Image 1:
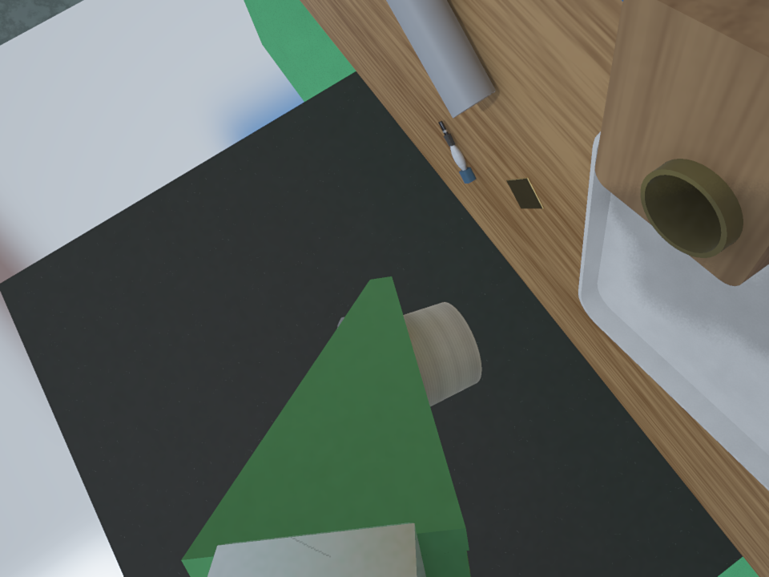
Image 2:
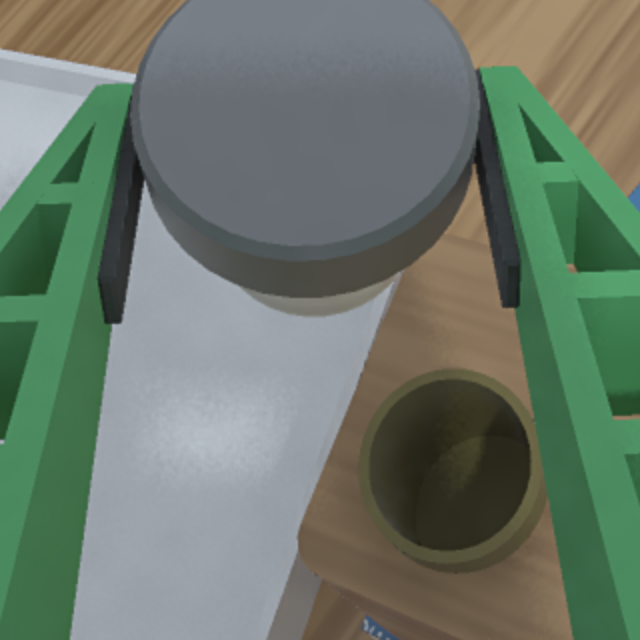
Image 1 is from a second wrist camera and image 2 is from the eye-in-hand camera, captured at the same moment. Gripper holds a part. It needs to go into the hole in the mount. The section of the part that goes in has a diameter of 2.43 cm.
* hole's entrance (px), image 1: x=680, y=214
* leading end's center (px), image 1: x=458, y=342
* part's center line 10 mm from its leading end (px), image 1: x=424, y=356
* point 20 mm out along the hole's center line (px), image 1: x=624, y=253
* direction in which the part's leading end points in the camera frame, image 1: [0.90, -0.32, 0.29]
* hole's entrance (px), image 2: x=448, y=461
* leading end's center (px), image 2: x=314, y=219
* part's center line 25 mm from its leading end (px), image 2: x=305, y=107
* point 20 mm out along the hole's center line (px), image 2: x=412, y=416
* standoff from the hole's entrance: 71.5 mm
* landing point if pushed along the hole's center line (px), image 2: x=466, y=429
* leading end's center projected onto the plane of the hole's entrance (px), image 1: x=665, y=201
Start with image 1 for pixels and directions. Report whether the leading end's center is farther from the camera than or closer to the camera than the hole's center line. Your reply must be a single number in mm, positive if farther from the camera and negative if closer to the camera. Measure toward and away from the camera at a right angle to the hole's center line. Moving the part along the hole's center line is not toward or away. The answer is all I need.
1.2
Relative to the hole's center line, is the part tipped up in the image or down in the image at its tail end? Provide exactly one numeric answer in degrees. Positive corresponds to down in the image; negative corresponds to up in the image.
-11
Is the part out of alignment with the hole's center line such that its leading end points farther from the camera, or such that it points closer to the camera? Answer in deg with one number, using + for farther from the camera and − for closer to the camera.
13
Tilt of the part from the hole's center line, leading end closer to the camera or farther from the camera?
farther
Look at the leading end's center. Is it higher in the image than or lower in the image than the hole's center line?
higher
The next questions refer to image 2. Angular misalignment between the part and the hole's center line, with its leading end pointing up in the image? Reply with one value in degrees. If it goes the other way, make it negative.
2
